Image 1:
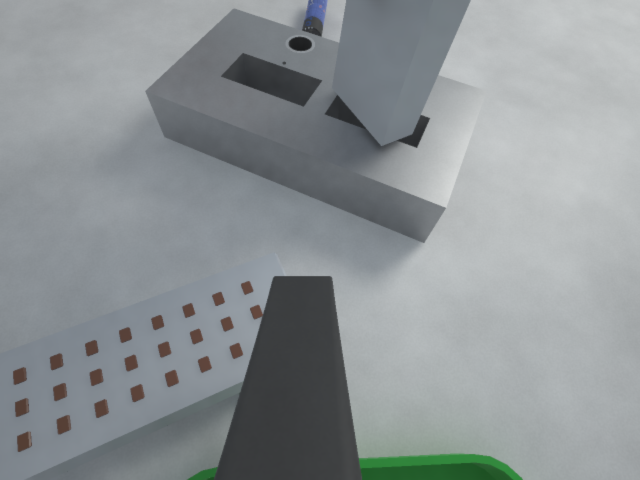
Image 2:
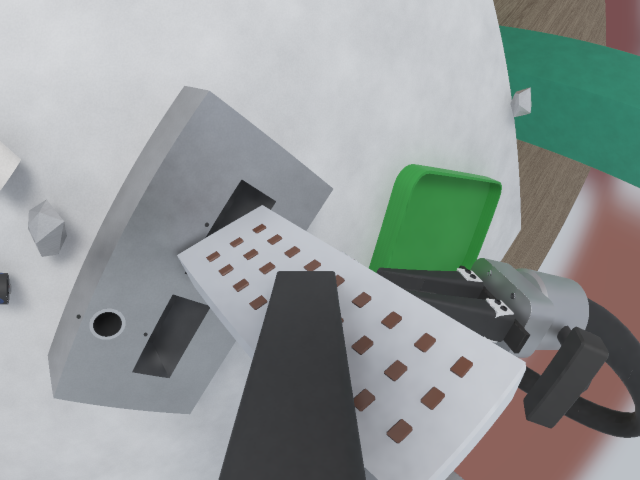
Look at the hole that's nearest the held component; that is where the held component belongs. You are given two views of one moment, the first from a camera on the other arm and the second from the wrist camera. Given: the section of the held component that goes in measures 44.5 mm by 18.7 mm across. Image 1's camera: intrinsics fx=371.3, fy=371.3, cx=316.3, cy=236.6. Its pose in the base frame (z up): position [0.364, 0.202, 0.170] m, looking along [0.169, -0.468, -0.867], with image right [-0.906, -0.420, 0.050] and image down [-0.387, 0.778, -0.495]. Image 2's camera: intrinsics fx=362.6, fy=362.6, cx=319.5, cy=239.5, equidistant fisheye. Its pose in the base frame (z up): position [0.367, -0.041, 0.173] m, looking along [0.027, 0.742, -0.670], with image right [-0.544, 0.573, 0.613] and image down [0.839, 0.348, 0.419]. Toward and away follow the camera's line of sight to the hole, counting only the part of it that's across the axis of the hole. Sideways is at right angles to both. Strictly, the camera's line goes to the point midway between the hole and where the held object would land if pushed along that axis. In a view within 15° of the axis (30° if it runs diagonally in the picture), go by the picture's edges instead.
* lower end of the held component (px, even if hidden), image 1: x=370, y=111
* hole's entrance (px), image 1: x=377, y=116
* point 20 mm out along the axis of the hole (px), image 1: x=386, y=82
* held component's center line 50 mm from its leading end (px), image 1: x=399, y=9
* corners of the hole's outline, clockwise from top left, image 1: x=342, y=87, x=430, y=118, x=417, y=148, x=324, y=114
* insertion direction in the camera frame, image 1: [-0.05, 0.50, 0.87]
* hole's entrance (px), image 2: x=230, y=236
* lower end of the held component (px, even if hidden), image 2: x=227, y=245
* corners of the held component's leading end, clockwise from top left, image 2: x=179, y=254, x=260, y=207, x=270, y=236, x=194, y=283
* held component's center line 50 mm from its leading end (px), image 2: x=288, y=299
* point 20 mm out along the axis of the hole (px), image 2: x=251, y=256
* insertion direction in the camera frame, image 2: [-0.61, -0.42, 0.67]
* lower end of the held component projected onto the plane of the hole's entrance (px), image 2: x=226, y=244
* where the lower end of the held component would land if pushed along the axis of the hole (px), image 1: x=370, y=113
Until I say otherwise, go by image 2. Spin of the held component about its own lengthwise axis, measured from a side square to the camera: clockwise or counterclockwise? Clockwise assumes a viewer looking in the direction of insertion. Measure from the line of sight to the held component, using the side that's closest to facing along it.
clockwise
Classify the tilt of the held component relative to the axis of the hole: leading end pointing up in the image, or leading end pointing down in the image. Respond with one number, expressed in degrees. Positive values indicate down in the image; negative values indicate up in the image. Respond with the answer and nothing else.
2
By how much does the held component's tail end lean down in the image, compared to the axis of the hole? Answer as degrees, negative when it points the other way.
-2
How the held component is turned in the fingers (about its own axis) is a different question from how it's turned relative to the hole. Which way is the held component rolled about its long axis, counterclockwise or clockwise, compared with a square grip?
counterclockwise
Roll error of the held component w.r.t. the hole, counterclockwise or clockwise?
clockwise
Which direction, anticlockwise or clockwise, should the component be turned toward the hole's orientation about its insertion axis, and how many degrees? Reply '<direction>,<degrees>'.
anticlockwise,35
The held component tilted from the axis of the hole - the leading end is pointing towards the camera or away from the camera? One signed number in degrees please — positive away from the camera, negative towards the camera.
3
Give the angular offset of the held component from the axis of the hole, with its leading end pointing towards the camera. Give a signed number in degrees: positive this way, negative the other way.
-3
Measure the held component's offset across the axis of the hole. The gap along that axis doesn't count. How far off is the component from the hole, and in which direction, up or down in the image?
4.0 mm down
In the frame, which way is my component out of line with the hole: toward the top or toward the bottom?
bottom
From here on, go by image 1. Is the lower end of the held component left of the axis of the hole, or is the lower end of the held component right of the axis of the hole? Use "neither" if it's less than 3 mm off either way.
left
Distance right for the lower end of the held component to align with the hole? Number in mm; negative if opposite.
4.1
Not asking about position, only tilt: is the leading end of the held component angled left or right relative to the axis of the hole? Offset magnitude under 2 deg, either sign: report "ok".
left
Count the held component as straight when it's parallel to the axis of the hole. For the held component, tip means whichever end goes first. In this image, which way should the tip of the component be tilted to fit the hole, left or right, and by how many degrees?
Right, 3 degrees
